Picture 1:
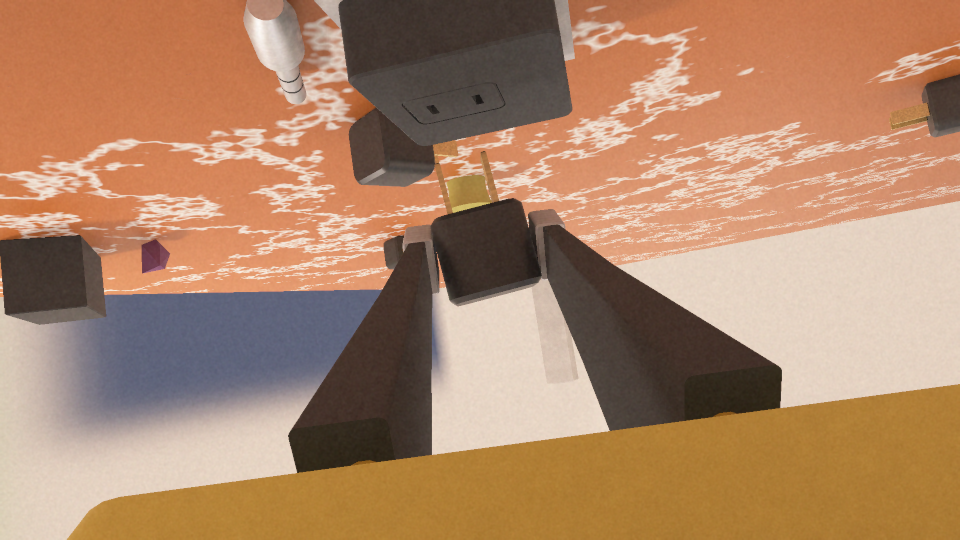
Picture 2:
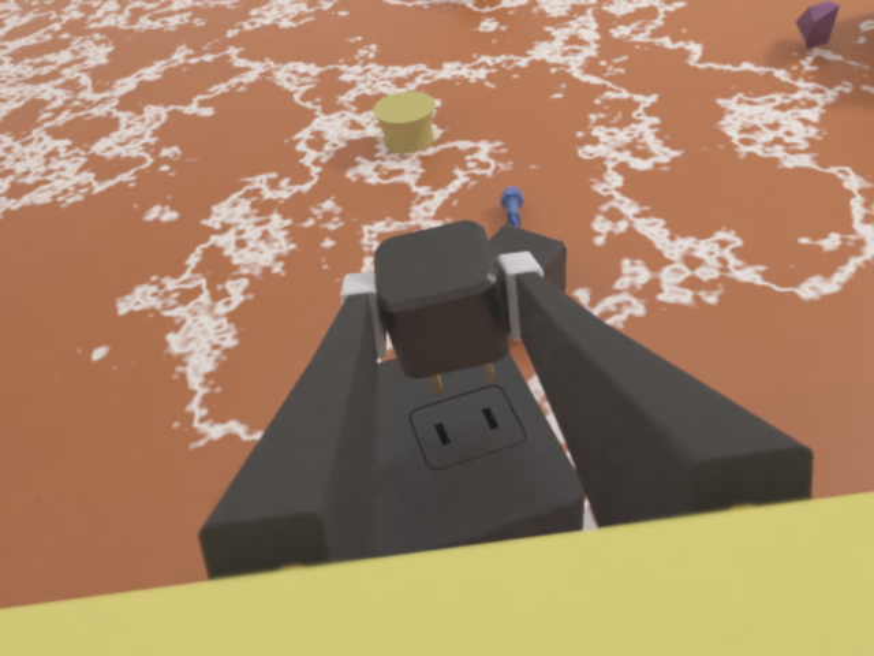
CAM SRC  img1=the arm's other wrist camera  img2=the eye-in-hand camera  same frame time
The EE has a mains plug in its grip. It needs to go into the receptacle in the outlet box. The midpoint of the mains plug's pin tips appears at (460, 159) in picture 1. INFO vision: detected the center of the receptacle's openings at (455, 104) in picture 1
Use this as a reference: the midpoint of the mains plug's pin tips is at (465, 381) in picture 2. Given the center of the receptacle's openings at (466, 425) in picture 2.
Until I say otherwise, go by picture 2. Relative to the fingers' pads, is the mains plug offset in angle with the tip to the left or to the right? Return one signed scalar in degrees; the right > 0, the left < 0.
7
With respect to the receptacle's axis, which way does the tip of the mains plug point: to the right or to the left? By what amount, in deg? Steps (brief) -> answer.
Tip at (465, 381)
30 mm back along its center line: (439, 288)
If it were straight, that would be at (454, 286)
The difference has a component of 15.3 px to the left
At about 4.74 px/mm, that's 15.3 / 4.74 = 3.2 mm
Its tail end leans asin(3.2 / 30) = 6° that way, so its tip points to the right
Answer: 6° right
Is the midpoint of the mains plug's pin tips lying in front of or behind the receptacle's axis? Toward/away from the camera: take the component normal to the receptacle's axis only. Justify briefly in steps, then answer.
Picture 2: tip at (465, 381), receptacle at (466, 425)
Picture 1: tip at (460, 159), receptacle at (455, 104)
Let g be the gap along the axis, d the offset away from picture 2's camera, and s the offset to the right in picture 2
s ≈ 0.9 mm
In picture 2 it looks 10.4 mm out along the axis: 0.63 g + 0.78 d = 10.4
In picture 1 it looks 14.5 mm out along the axis: 0.94 g + 0.35 d - 0.02 s = 14.5
Solving: g = 15.0 mm, d = 1.2 mm
Answer: Behind
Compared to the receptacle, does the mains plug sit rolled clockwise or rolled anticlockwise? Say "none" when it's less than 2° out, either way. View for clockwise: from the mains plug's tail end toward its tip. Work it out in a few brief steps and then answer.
Across its tip, its midline runs from (435, 387) to (494, 375)
Matched to the receptacle, that would run from (437, 392) to (492, 370)
So it's rolled about 12° clockwise
Answer: Clockwise
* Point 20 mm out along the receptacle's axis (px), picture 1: (466, 176)
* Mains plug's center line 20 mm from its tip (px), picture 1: (479, 230)
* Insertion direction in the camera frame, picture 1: [-0.15, -0.98, 0.10]
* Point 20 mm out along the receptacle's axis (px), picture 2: (459, 371)
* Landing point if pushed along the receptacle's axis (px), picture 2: (469, 421)
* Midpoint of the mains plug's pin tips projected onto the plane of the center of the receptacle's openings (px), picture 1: (452, 107)
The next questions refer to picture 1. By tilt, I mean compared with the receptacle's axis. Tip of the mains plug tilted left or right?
Left
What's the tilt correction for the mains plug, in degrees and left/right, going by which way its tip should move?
6° right
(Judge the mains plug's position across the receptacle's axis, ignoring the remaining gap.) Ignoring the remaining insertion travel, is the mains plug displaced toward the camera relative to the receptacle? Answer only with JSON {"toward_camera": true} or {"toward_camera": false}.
{"toward_camera": false}
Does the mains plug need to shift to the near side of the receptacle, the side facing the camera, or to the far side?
near
